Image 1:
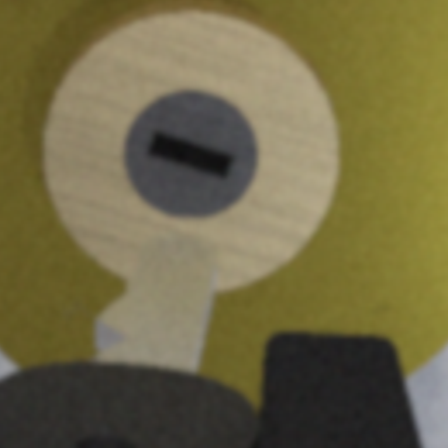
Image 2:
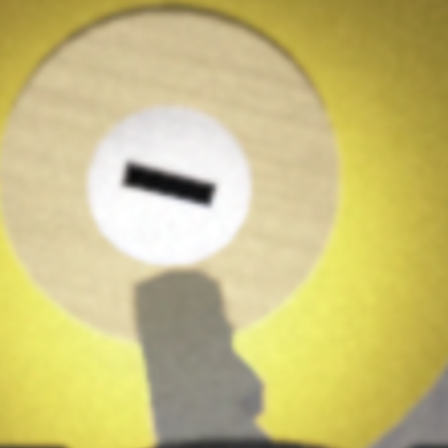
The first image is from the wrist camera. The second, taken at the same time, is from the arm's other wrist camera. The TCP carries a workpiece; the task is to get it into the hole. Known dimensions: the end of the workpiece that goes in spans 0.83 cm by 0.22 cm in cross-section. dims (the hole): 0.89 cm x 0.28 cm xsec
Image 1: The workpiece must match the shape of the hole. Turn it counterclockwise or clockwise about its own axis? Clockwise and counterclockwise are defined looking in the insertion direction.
clockwise
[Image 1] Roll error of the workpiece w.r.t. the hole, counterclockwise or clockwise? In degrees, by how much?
15 deg counterclockwise
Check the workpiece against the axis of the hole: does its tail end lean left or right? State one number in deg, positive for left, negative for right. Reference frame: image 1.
4
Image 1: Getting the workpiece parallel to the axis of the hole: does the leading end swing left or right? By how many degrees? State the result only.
4 deg left
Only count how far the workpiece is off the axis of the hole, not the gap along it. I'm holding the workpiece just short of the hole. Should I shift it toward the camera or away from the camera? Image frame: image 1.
I should shift it away from the camera.
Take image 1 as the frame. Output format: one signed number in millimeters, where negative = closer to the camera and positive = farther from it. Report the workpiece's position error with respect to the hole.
-1
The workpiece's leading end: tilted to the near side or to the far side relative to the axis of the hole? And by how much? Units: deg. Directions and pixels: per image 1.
4 deg to the far side
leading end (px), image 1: (175, 248)
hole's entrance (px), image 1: (190, 155)
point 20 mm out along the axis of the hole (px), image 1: (187, 223)
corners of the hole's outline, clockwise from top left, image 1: (154, 129), (235, 155), (226, 180), (146, 154)
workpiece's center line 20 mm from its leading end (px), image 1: (151, 323)
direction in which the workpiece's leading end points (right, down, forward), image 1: [0.10, -0.11, 0.99]
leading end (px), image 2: (182, 282)
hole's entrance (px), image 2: (169, 185)
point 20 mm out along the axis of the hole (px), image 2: (169, 242)
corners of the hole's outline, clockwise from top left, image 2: (125, 158), (221, 182), (213, 211), (117, 188)
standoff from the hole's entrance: 29 mm
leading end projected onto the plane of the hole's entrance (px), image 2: (180, 194)
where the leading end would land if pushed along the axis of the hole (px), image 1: (181, 146)
